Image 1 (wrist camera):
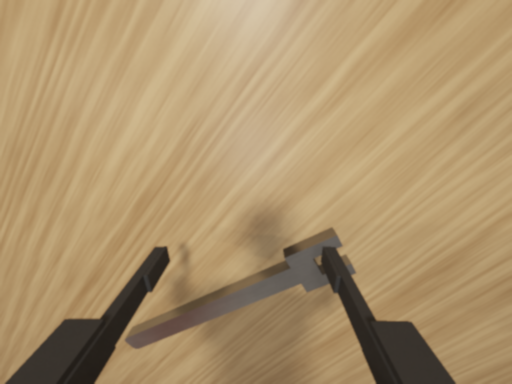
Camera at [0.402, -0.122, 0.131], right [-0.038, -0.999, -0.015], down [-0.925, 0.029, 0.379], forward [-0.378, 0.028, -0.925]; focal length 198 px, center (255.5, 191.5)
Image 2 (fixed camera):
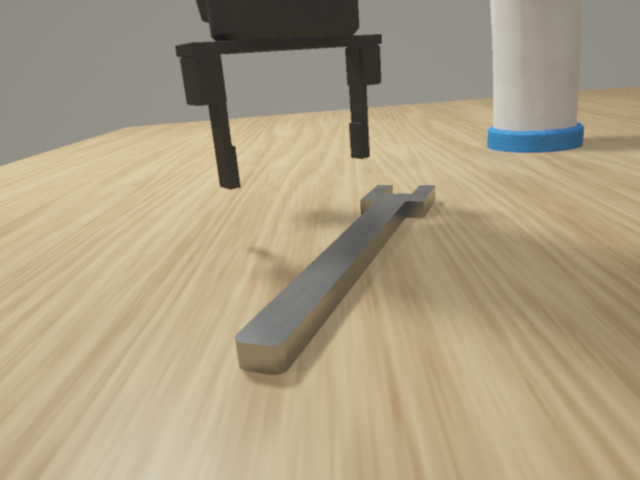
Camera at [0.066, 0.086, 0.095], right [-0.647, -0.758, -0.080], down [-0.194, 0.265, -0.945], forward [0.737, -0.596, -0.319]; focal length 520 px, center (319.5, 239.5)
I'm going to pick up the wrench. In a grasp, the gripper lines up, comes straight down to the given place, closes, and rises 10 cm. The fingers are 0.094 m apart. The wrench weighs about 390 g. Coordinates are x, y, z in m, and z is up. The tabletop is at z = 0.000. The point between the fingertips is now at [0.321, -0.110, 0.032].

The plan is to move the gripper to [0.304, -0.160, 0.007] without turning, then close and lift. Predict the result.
It swings in the fingers, since they grip too far from its center of mass.

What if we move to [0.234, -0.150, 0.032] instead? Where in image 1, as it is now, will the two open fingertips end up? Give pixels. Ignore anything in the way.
[242, 342] and [363, 343]

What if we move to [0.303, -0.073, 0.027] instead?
[124, 271] and [261, 271]

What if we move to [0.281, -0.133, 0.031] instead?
[214, 299] and [349, 299]

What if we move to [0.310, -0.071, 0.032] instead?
[113, 269] and [258, 269]

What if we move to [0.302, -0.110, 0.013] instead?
[185, 257] and [311, 258]

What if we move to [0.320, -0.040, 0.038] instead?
[52, 264] and [206, 265]

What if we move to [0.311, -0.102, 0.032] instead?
[159, 266] and [306, 267]
